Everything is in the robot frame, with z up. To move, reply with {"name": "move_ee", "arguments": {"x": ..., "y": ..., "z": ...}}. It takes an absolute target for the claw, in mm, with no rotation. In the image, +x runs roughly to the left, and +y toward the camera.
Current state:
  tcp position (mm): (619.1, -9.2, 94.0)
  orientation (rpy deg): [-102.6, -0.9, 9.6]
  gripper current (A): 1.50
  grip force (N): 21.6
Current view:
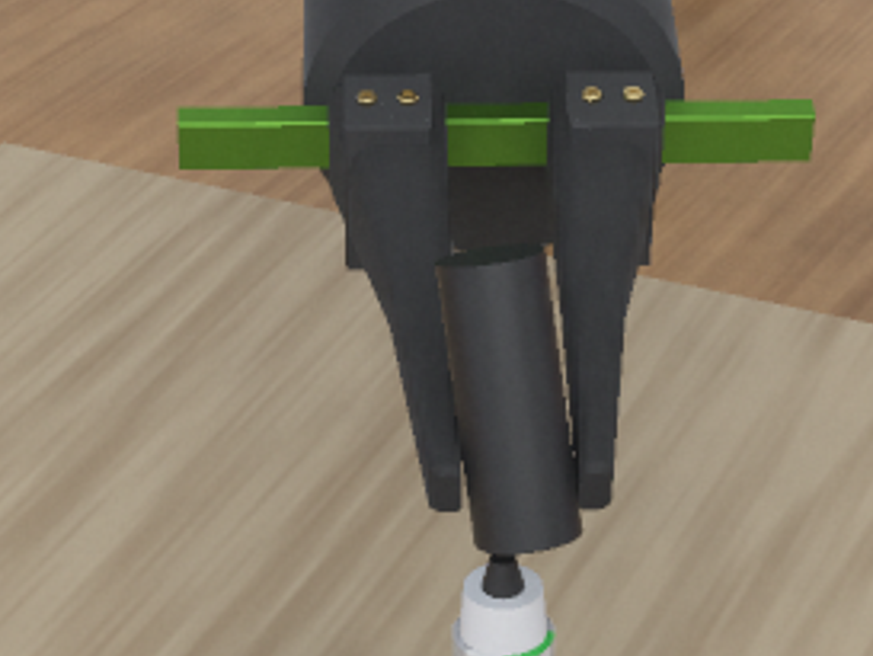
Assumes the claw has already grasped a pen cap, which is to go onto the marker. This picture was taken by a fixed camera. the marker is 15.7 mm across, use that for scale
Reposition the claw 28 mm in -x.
{"name": "move_ee", "arguments": {"x": 591.1, "y": -9.2, "z": 94.0}}
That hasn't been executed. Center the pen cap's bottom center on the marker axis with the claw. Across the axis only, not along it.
{"name": "move_ee", "arguments": {"x": 623.6, "y": -8.2, "z": 94.0}}
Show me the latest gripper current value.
1.50 A
